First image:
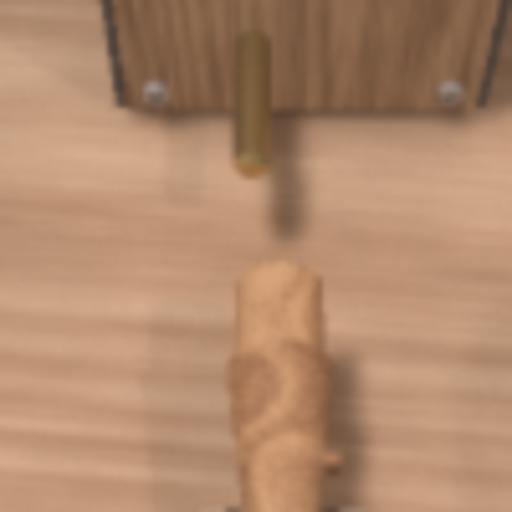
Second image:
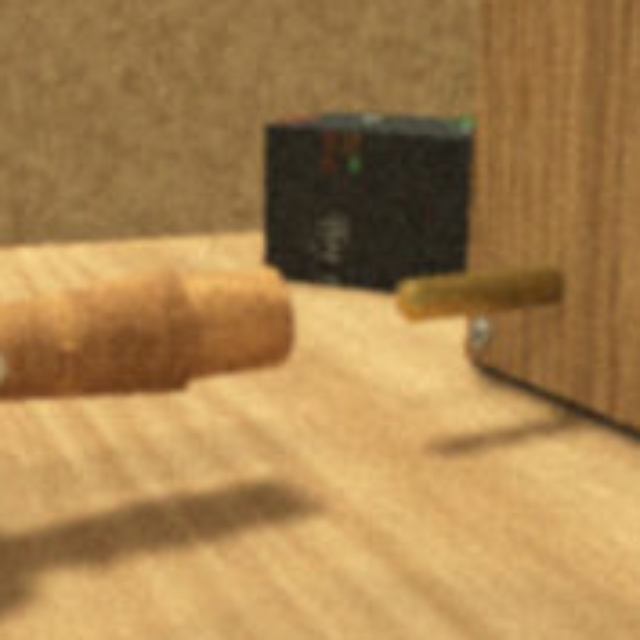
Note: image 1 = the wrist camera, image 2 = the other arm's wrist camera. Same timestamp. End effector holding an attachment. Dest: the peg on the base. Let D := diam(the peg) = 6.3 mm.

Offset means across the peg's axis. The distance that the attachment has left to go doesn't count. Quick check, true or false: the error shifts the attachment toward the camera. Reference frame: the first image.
True
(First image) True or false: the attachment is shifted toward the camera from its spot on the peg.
True
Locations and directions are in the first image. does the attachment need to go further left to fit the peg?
yes
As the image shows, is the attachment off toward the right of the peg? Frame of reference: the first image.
Yes
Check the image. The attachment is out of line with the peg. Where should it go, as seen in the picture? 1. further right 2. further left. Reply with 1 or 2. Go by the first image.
2
